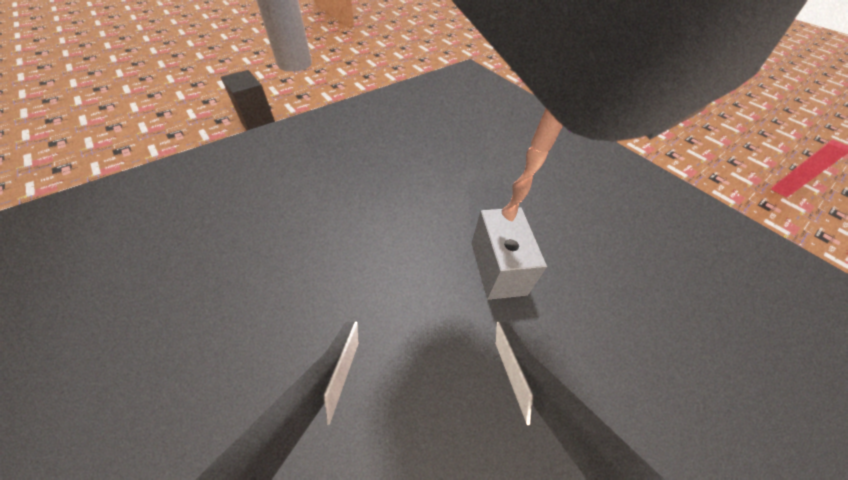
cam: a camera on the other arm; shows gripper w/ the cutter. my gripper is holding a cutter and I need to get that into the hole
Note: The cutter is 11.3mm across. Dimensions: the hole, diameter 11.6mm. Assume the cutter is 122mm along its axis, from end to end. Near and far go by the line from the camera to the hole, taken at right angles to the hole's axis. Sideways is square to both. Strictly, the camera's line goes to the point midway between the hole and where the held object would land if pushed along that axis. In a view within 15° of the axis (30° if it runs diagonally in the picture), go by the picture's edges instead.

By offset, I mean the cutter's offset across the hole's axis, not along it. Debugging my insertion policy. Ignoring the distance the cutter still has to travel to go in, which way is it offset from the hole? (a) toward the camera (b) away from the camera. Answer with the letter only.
b
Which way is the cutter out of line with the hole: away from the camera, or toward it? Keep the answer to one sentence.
It is out of line away from the camera.
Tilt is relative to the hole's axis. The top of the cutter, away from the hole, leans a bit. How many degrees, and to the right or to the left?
2.6° to the right
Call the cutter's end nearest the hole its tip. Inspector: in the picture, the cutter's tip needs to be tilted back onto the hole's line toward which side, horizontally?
Right
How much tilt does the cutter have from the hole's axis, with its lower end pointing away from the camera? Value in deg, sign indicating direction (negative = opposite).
5.5
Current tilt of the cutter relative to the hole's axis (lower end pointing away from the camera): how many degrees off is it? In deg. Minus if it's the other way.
5.5
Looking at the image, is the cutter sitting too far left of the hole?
Yes
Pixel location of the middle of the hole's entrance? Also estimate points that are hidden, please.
(511, 245)
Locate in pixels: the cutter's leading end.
(507, 216)
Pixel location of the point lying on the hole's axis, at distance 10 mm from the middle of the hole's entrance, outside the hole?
(515, 237)
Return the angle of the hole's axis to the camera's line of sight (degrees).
40.2 degrees
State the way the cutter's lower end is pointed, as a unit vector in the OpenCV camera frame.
[-0.05, 0.51, 0.86]
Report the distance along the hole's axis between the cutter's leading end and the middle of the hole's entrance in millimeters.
19.7 mm
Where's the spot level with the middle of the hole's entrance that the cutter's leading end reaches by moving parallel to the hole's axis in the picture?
(500, 232)
